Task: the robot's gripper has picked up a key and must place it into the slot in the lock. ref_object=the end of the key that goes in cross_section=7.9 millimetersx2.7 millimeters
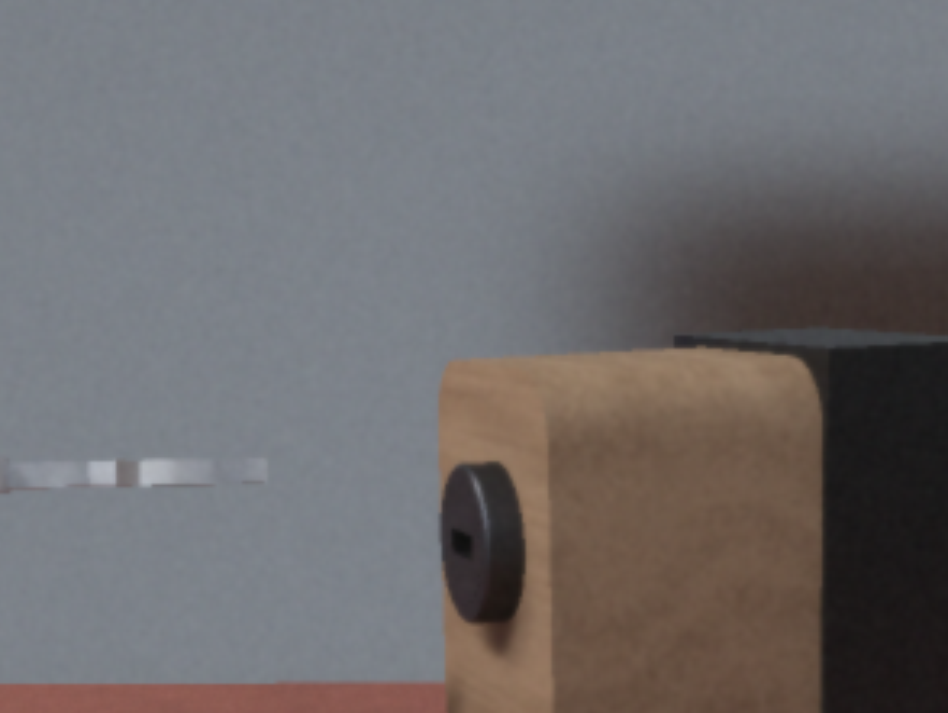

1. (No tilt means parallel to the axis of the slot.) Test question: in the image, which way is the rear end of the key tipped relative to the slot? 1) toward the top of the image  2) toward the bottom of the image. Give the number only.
1
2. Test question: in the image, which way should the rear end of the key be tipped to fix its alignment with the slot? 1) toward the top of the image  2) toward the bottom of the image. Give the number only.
2
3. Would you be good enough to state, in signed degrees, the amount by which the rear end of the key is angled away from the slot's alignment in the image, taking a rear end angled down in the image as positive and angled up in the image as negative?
-3°
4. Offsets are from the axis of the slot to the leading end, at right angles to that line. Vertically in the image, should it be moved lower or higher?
Lower
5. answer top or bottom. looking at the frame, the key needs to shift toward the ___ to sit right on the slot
bottom
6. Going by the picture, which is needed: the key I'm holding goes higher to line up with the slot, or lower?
lower
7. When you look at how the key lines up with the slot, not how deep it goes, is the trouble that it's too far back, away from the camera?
No
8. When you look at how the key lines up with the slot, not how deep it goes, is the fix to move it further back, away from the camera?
Yes
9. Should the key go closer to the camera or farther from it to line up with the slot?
Farther
